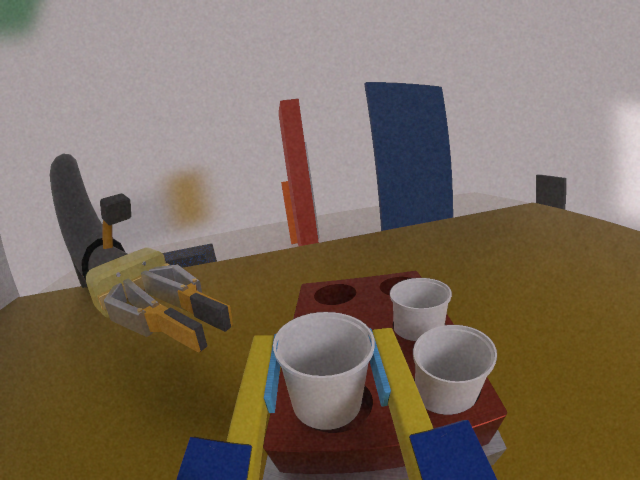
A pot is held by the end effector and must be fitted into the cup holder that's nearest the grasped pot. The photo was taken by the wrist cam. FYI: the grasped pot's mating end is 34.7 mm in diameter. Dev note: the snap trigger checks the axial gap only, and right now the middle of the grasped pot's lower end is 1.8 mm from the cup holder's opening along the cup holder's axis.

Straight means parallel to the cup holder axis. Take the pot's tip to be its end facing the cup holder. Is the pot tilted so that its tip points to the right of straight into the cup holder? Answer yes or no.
no
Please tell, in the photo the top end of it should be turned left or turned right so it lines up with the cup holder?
left
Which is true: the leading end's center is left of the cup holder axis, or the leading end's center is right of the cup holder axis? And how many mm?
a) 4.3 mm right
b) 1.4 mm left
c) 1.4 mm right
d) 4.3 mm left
d
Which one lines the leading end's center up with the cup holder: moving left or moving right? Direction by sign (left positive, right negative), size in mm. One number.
-4.3
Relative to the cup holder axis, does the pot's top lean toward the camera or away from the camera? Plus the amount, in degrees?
2.3° toward
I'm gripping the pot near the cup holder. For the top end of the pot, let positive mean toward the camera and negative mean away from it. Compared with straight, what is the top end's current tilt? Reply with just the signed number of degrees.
2.3
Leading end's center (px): (326, 401)
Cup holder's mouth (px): (335, 402)
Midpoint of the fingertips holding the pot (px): (323, 339)
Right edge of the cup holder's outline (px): (371, 395)
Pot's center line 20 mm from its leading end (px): (325, 377)
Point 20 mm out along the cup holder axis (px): (331, 378)
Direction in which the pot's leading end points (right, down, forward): [0.04, 0.95, 0.32]
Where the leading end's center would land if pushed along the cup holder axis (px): (327, 403)
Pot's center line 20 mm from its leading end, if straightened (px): (321, 376)
